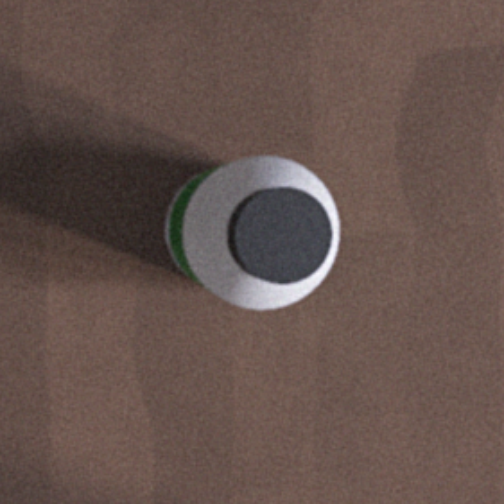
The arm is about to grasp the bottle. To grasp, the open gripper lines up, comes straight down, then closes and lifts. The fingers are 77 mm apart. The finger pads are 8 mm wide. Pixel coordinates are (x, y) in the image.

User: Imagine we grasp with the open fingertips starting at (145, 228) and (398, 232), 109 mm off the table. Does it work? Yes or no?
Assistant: Yes
